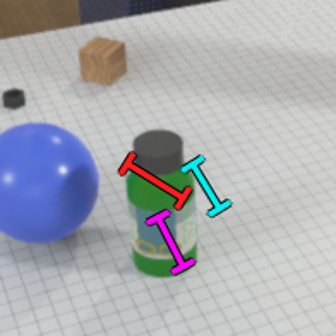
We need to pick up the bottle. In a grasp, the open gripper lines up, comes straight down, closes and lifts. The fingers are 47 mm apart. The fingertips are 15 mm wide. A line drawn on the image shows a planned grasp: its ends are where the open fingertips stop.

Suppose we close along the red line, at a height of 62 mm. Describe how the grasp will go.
It's held firmly, and lifts cleanly.
